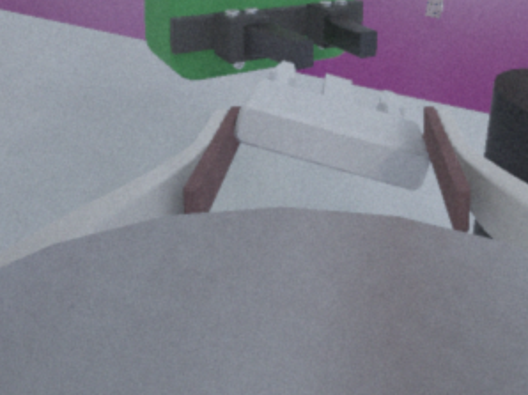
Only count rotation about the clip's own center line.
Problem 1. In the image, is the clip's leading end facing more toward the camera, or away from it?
Away
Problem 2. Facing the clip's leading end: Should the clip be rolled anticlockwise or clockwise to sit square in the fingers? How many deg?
16.5 deg clockwise
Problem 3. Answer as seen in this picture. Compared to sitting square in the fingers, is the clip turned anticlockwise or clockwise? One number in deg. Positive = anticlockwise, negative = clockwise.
-16.5
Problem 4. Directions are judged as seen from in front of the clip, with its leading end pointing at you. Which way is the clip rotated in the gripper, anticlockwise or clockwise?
Anticlockwise
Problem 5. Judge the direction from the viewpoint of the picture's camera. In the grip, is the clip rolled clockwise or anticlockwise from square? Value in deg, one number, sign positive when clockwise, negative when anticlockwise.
16.5
